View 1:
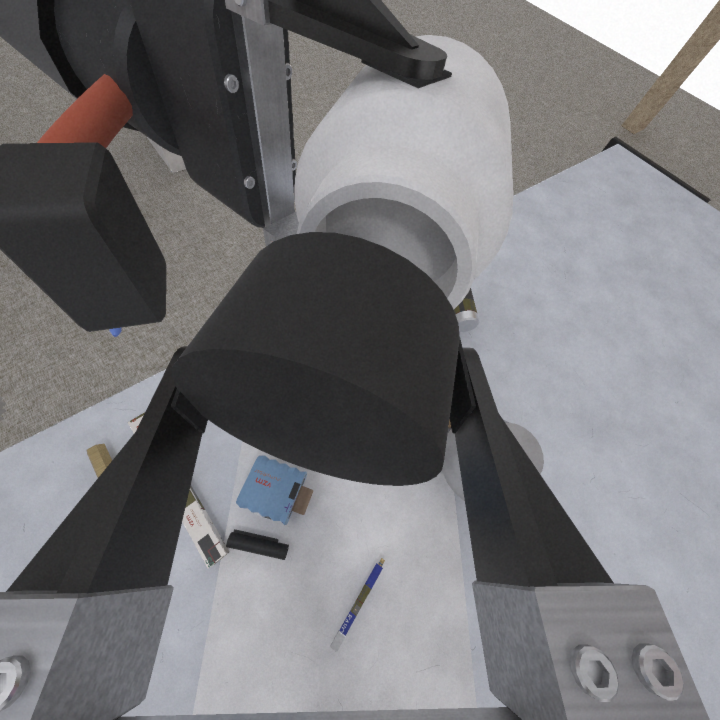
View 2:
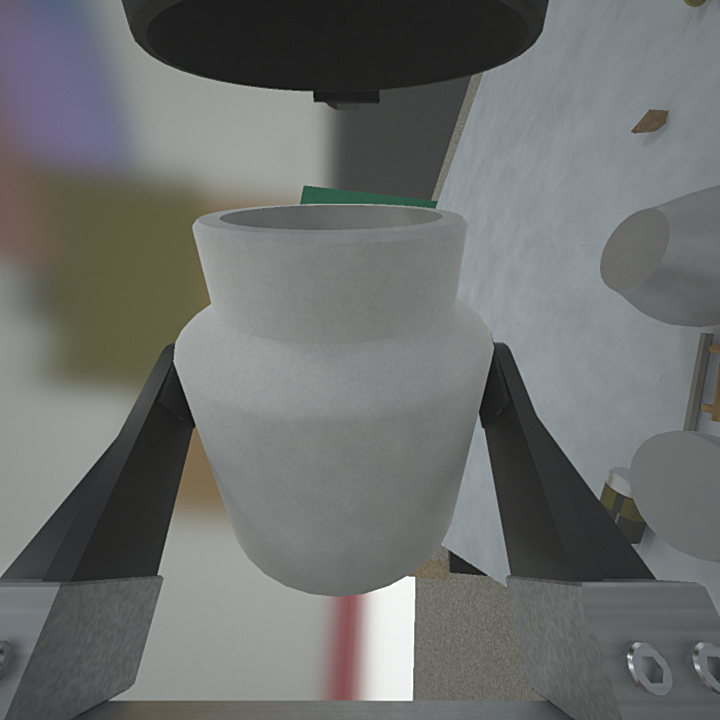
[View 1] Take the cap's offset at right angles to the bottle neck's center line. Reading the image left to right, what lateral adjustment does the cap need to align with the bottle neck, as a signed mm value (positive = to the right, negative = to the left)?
+3.5 mm

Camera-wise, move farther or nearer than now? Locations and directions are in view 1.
Nearer

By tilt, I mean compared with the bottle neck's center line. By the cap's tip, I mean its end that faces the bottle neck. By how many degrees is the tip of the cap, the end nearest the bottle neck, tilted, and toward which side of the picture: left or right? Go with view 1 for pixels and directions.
2.1° to the right
